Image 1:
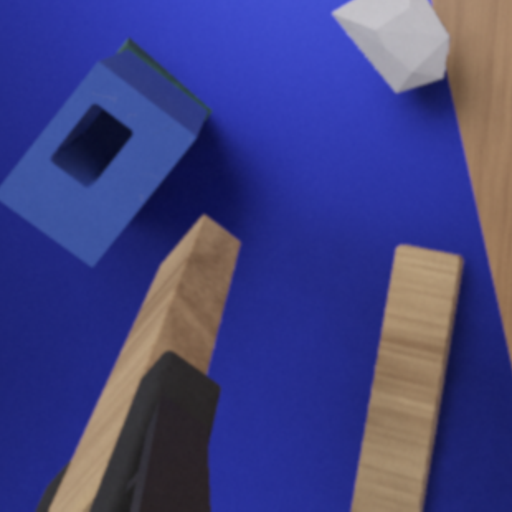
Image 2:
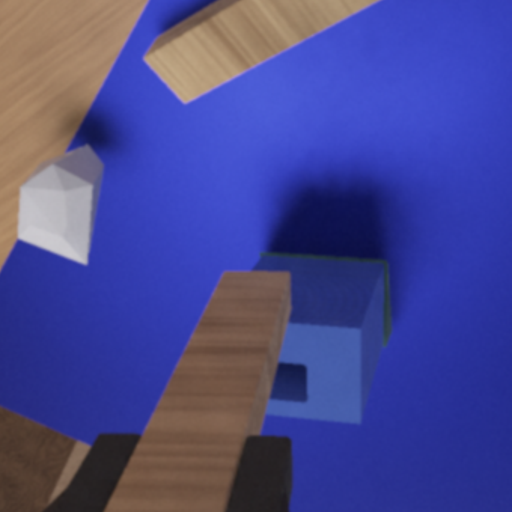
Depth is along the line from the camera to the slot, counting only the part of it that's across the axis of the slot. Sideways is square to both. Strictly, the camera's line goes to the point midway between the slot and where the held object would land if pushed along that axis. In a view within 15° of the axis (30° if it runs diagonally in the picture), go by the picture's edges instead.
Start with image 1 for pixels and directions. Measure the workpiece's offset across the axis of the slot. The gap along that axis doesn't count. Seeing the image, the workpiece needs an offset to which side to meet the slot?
The left
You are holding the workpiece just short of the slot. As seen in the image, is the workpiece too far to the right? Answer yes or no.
Yes
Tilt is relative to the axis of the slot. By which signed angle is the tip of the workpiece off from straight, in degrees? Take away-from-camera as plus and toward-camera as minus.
-8.4°
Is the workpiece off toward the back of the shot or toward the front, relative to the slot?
Toward the back
